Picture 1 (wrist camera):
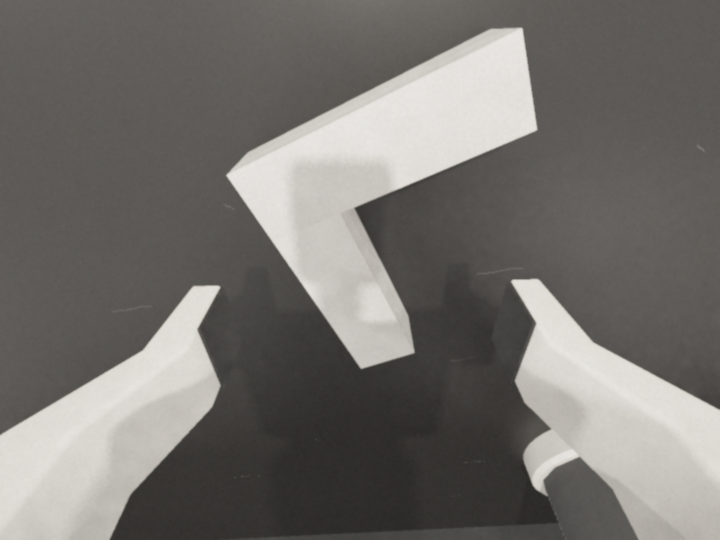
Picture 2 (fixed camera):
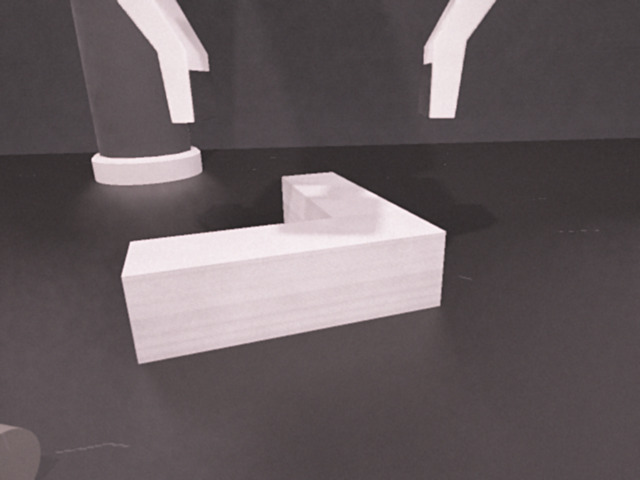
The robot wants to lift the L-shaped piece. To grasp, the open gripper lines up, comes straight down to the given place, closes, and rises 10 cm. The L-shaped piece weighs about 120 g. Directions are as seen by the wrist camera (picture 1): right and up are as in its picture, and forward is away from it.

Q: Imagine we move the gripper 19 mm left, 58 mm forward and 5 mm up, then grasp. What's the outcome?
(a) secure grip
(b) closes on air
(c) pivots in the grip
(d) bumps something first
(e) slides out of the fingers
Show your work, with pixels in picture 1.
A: Open fingertips: (240, 288) and (409, 285)
Their height above the table: 10 mm
Way in: clear.
The fingers overlap it by 17 mm from their tips.
Width at the pads: 33 mm
Once gripped, the pads press on it head-on.
Weight: about 120 g
Center of mass: (363, 217), 38 mm horizontally from the middle of where it's gripped
The pads can hold that.
Answer: a
